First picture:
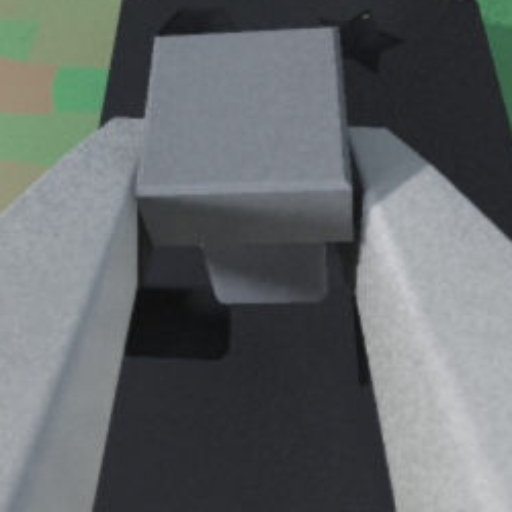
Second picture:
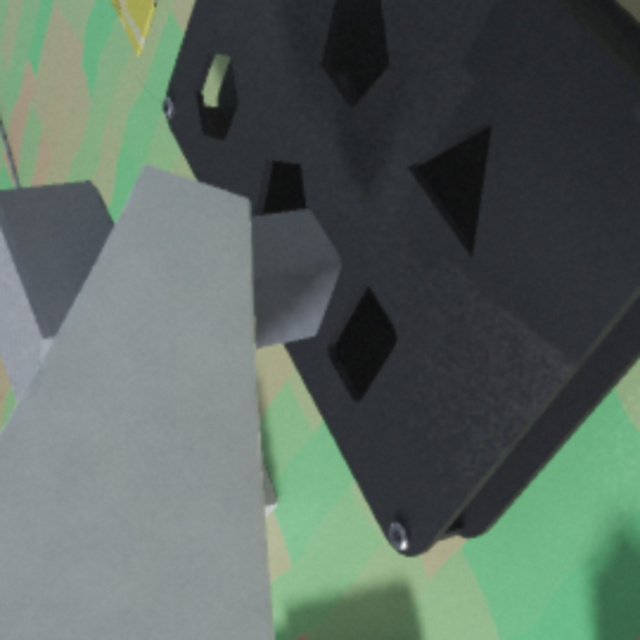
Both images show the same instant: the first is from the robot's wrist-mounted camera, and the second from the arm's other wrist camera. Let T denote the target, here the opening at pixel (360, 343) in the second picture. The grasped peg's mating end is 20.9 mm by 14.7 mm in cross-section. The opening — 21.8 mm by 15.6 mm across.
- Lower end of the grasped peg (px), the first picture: (270,265)
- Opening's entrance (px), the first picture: (176,320)
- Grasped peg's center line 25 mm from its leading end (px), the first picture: (259,195)
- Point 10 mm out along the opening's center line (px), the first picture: (175,297)
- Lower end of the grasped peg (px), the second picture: (310,273)
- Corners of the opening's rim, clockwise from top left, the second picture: (364,278), (400,337), (356,407), (324,349)
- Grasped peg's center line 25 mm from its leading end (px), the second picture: (177,298)
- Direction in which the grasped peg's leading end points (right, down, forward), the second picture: [0.82, -0.17, 0.54]
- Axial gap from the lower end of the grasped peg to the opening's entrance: 18 mm
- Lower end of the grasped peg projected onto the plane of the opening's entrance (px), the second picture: (389,268)
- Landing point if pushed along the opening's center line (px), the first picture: (266,307)
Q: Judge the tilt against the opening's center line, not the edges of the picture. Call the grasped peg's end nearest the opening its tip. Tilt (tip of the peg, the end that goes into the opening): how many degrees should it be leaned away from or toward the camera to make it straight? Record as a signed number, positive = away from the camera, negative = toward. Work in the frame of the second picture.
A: 5°
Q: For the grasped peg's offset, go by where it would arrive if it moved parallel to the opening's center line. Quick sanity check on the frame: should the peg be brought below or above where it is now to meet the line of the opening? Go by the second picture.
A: Below
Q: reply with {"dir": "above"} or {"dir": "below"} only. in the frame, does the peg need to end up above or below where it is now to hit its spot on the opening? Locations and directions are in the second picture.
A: {"dir": "below"}
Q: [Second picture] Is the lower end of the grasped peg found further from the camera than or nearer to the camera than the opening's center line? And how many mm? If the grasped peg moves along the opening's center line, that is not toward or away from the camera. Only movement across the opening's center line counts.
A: Nearer, 12 mm
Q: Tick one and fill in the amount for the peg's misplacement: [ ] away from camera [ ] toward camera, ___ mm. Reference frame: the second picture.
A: Toward camera, 12 mm
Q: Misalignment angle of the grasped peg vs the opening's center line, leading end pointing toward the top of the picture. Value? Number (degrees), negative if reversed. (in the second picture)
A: 6
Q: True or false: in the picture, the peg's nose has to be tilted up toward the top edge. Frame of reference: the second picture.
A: False
